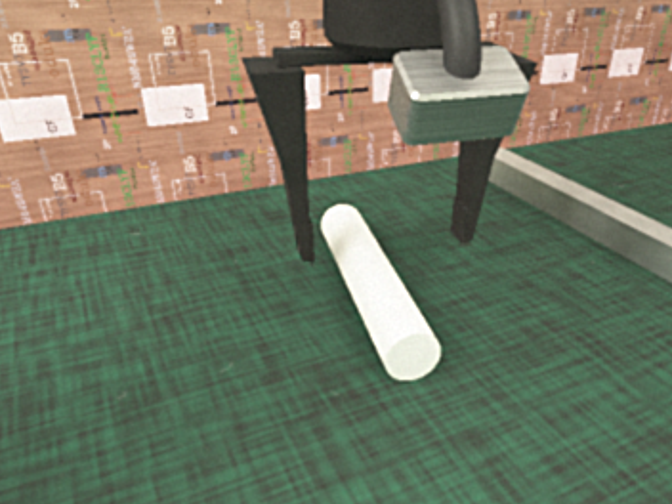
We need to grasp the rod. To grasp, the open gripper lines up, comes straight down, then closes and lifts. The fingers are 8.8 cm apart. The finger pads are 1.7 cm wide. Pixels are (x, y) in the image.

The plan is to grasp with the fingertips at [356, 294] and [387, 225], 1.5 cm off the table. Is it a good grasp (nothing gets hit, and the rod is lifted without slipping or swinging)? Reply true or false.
false
